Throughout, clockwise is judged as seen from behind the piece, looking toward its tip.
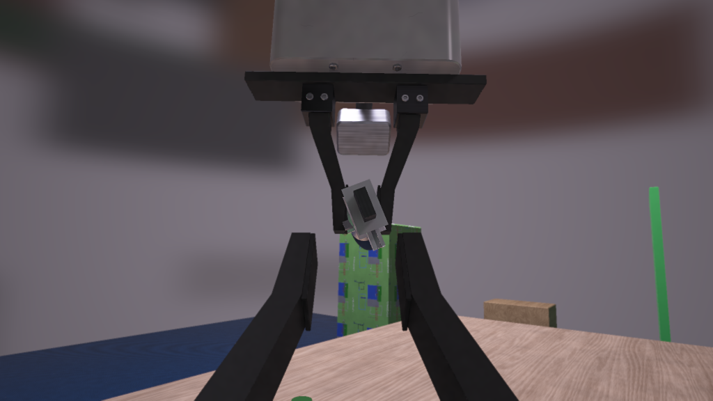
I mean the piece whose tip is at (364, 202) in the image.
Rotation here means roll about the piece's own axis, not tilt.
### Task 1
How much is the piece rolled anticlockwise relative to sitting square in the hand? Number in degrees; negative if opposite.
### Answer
-22
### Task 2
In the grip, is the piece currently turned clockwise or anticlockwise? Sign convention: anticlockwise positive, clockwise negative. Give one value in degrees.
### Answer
-22
